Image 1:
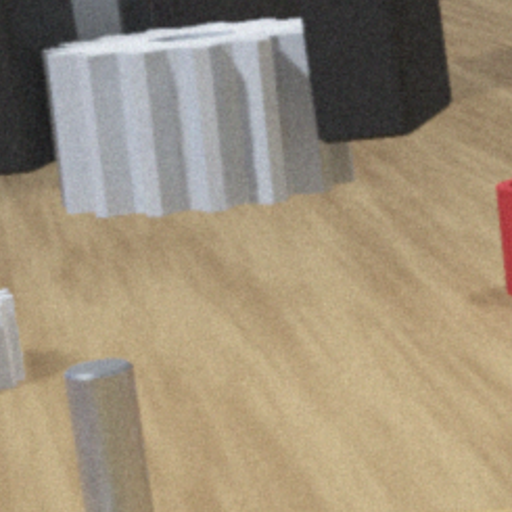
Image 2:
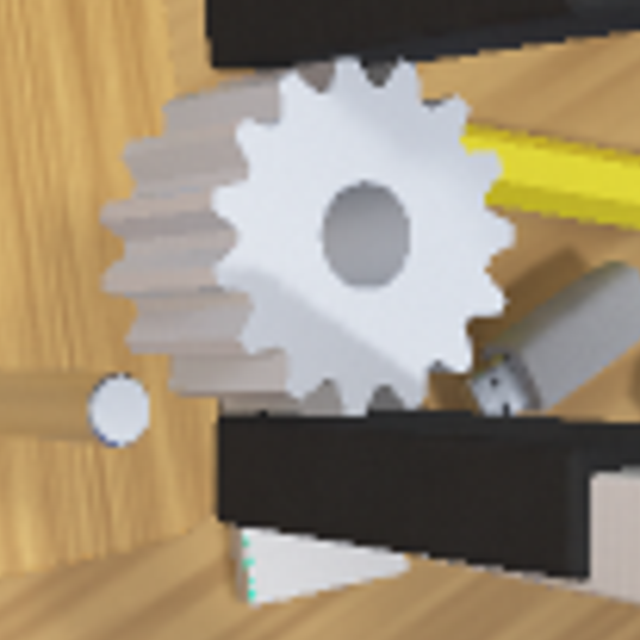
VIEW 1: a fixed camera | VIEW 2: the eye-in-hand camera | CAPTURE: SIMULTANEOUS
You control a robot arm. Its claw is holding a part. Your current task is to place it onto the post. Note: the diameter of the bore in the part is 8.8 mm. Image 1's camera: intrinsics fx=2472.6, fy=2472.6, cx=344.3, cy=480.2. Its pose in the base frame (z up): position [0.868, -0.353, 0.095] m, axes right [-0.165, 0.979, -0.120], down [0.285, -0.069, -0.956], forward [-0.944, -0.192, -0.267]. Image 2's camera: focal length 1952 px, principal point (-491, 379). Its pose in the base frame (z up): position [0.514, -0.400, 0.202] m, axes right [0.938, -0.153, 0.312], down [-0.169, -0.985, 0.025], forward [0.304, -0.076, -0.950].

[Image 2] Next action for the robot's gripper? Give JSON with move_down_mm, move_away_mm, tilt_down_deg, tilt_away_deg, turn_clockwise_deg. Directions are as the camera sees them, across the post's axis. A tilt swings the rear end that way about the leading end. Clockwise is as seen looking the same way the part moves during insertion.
{"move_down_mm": 15.1, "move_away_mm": 0.0, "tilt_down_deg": 1, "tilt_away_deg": 1, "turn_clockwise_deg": 0}
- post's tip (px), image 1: (97, 366)
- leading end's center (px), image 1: (209, 191)
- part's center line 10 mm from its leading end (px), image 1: (198, 90)
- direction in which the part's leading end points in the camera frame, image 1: [0.10, 0.96, 0.25]
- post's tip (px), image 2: (121, 410)
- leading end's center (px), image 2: (243, 246)
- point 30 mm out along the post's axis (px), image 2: (343, 424)
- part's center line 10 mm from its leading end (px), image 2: (321, 239)
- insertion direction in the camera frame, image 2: [-0.31, -0.02, 0.95]
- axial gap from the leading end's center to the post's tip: 17.4 mm
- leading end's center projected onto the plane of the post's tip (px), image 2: (122, 253)
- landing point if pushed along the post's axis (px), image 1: (232, 360)
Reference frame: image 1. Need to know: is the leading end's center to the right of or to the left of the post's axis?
right
